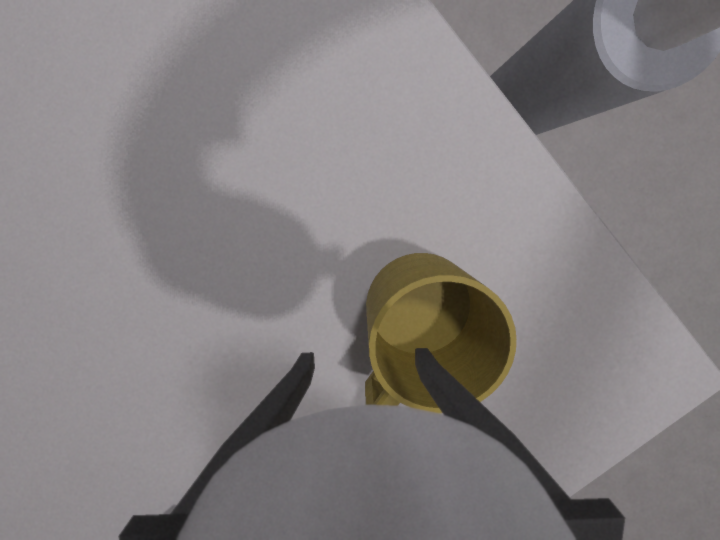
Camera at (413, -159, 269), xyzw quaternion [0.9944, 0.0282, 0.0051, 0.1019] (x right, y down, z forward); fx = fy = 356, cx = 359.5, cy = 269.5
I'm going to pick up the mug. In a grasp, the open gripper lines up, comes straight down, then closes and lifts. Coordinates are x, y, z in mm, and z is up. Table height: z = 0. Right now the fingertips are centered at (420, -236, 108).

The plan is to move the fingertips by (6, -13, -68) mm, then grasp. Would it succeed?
Yes.

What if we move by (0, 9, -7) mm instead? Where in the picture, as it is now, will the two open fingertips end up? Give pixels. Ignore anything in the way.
(316, 338) and (414, 334)

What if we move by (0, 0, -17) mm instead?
(318, 346) and (409, 343)
